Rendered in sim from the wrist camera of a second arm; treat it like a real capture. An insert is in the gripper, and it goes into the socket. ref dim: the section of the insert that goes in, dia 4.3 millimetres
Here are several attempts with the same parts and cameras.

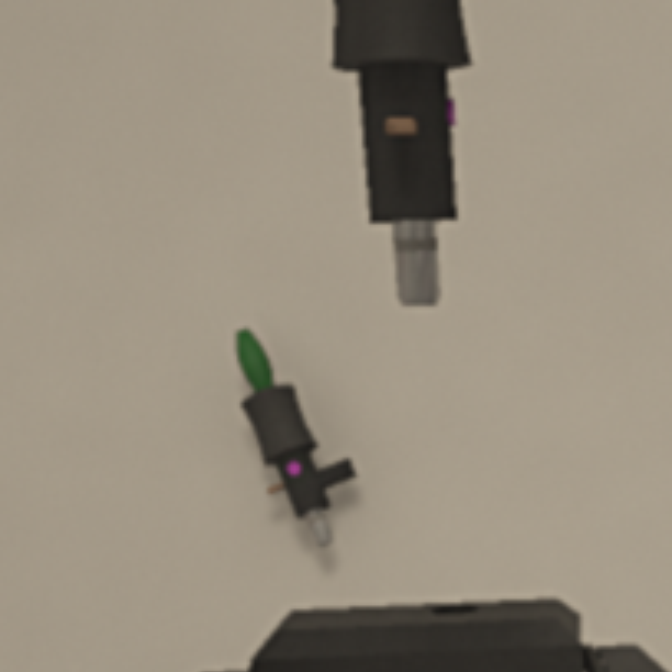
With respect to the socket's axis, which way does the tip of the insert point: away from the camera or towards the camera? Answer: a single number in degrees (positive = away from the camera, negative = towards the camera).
0

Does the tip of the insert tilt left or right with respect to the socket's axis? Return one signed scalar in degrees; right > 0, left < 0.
0

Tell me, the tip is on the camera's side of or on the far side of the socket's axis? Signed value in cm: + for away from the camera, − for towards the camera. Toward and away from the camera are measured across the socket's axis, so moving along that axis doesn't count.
+0.4

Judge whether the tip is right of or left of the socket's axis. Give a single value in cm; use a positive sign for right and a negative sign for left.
-0.1

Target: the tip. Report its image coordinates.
(419, 306)

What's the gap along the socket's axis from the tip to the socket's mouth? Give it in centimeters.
2.9 cm

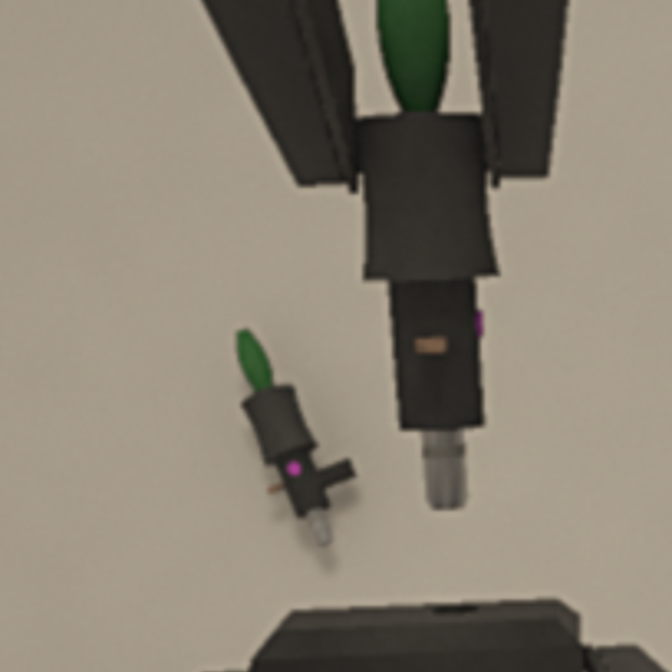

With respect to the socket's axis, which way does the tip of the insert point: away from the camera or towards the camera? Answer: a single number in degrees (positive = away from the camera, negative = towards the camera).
0

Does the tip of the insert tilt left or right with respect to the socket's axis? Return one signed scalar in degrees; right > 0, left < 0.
0

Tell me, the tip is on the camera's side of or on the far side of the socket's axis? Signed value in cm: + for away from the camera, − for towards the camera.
0.0

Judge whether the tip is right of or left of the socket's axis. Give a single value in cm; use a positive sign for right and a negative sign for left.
0.0

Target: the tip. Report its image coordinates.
(447, 508)

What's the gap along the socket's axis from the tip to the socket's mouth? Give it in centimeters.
1.0 cm

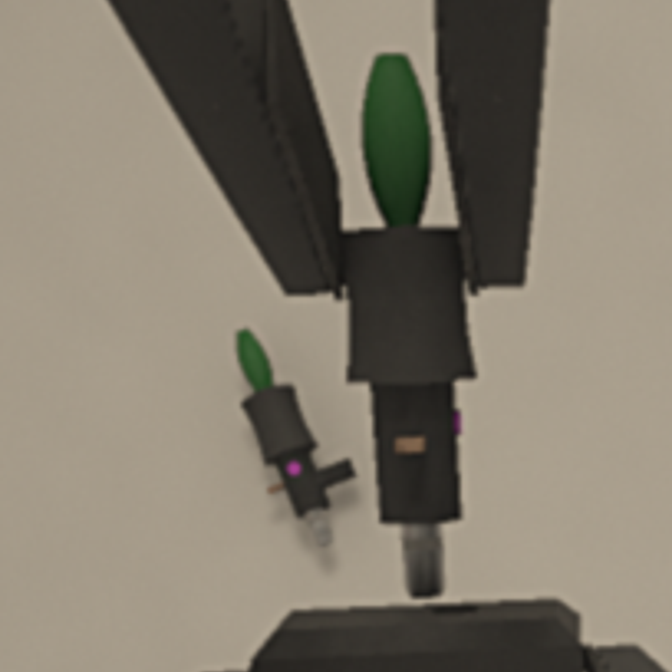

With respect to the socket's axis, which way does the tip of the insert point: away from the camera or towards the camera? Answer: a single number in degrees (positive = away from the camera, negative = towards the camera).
-1

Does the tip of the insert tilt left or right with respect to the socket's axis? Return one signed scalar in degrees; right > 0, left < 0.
-1

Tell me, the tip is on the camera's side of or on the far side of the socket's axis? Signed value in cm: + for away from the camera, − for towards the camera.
+0.5

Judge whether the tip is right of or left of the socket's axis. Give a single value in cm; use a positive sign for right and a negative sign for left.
-0.3

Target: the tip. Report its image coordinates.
(425, 596)

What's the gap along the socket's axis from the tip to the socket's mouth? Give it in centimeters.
0.1 cm

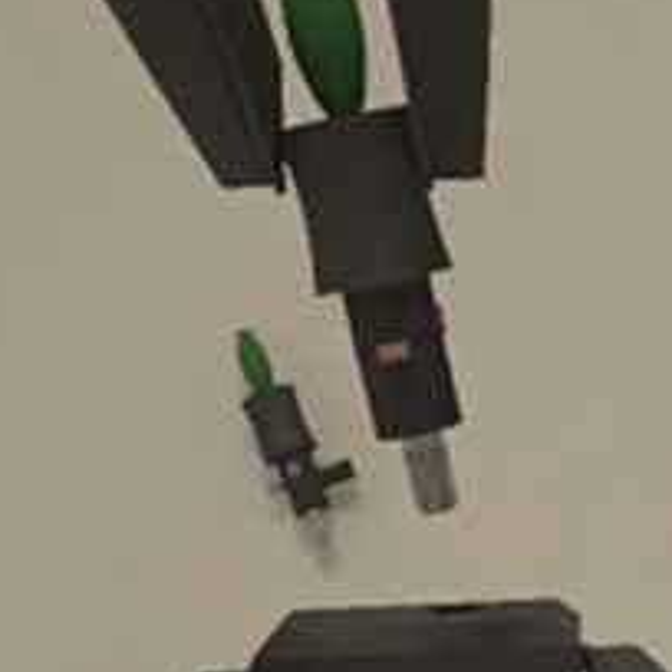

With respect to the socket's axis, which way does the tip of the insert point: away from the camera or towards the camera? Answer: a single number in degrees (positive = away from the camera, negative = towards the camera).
+2

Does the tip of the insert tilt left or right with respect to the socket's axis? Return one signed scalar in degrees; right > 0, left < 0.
+9

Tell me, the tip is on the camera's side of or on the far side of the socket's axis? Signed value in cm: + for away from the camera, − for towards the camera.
-0.4

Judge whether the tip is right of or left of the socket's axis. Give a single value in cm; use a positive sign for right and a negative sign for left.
-0.1

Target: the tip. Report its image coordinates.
(439, 511)

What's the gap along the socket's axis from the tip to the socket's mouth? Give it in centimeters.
1.0 cm

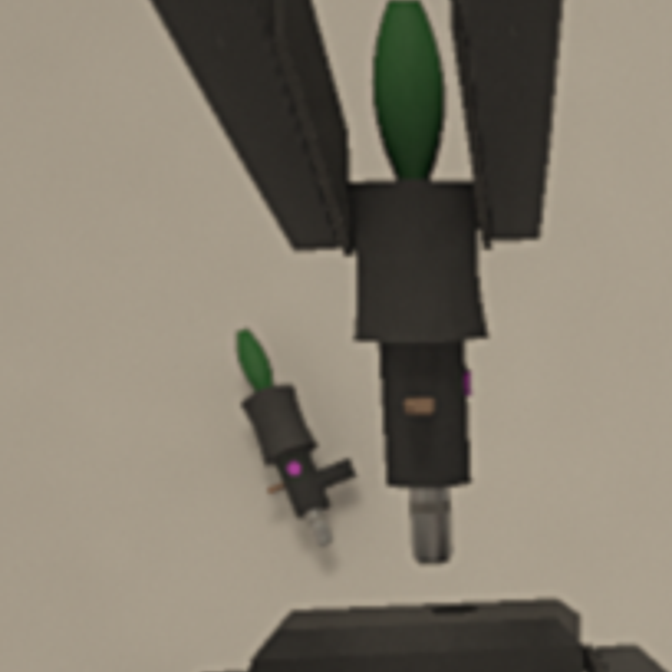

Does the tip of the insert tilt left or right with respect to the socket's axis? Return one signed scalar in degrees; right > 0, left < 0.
-1

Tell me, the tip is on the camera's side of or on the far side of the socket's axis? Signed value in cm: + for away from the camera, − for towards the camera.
+0.1

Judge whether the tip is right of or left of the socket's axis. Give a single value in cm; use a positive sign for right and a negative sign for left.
-0.2

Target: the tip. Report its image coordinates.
(433, 562)

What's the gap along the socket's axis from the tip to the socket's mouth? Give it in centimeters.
0.5 cm

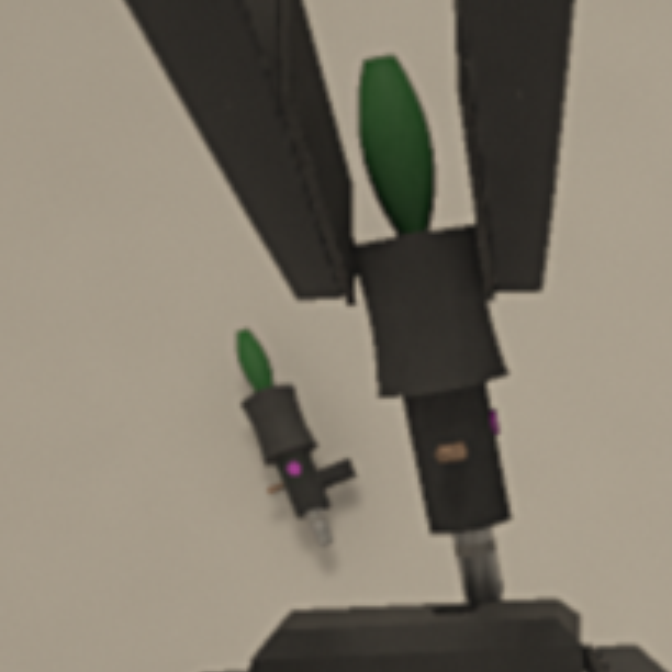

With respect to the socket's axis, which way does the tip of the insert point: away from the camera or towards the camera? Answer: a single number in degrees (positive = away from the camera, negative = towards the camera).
0

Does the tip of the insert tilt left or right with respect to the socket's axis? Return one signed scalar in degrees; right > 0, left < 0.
+7

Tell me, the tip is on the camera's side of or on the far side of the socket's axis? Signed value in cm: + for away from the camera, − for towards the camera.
+0.2

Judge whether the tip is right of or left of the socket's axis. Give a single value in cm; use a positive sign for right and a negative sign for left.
+0.3

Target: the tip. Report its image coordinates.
(485, 601)

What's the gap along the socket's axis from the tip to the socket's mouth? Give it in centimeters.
0.0 cm

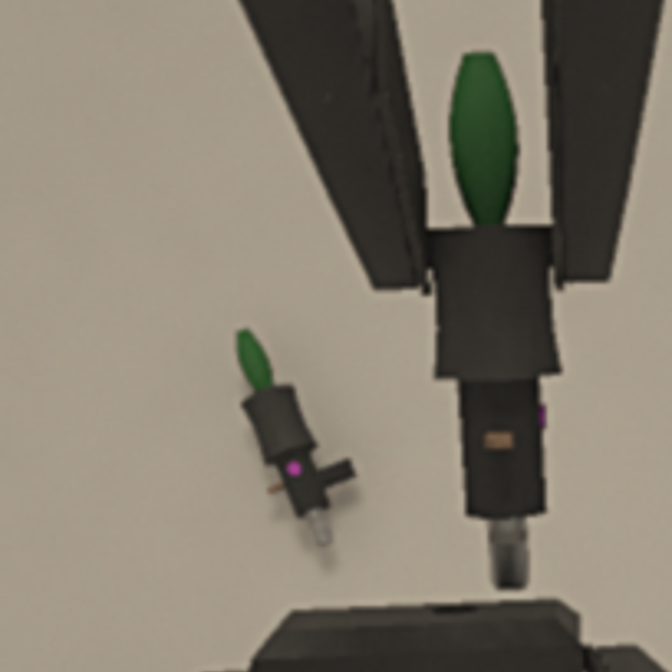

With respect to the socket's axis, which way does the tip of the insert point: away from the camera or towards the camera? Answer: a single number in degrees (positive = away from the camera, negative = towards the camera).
0

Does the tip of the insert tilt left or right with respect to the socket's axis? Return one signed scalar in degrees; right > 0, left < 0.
0

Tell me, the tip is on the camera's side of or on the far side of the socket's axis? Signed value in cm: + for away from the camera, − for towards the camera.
+0.6

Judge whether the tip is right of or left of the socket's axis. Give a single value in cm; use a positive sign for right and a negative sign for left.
+0.6

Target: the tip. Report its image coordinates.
(511, 588)

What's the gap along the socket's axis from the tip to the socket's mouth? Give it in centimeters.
0.1 cm

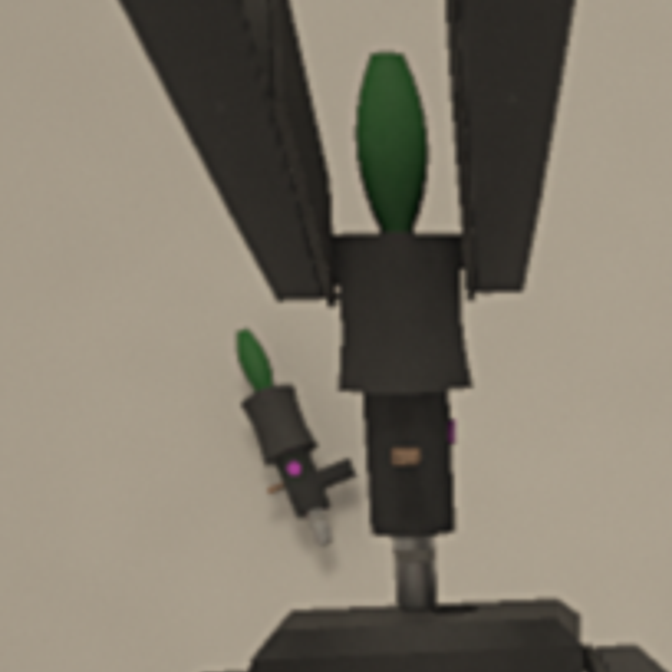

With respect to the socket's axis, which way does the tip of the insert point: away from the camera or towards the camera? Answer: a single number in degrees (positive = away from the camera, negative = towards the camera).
0

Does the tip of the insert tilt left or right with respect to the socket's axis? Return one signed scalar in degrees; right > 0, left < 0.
-1

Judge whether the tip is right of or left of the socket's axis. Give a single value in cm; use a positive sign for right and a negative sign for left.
-0.4

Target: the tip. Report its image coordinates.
(417, 609)

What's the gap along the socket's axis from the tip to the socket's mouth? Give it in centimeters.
0.0 cm
